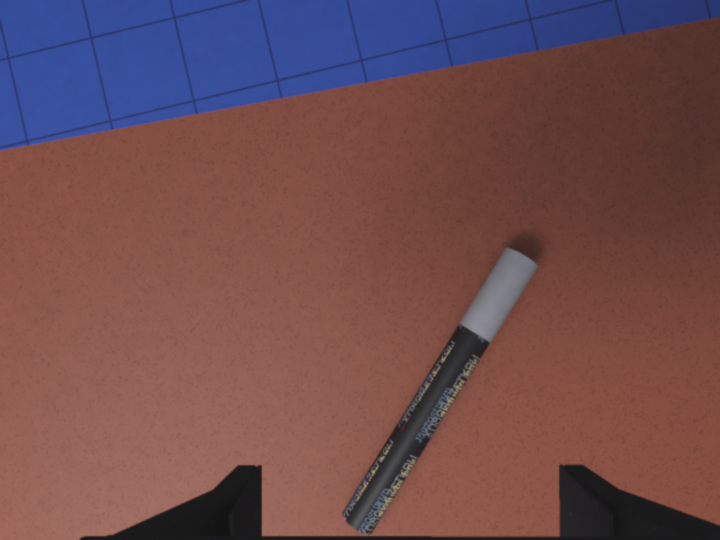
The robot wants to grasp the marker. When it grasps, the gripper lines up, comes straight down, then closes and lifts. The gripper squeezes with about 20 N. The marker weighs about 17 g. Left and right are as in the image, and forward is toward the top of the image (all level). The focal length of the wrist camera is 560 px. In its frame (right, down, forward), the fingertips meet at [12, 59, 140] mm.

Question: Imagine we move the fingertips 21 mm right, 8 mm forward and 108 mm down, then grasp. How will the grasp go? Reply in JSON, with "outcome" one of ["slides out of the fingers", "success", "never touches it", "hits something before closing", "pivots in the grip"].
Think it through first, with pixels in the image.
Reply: Open fingertips: [355, 388] and [523, 388]
Their height above the table: 12 mm
Way in: clear.
The fingers overlap it by 4 mm from their tips.
They meet a corner or a slope.
That's too steep for friction to hold.
Answer: {"outcome": "slides out of the fingers"}

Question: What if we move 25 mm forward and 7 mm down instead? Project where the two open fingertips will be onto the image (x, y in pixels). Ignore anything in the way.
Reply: [267, 400] and [549, 399]

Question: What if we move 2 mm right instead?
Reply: [271, 503] and [568, 503]

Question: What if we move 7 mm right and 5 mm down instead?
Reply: [294, 496] and [581, 496]

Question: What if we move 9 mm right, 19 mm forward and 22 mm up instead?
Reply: [285, 459] and [638, 458]

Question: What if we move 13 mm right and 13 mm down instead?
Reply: [319, 483] and [591, 483]

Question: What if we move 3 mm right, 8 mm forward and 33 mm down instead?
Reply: [290, 436] and [531, 436]
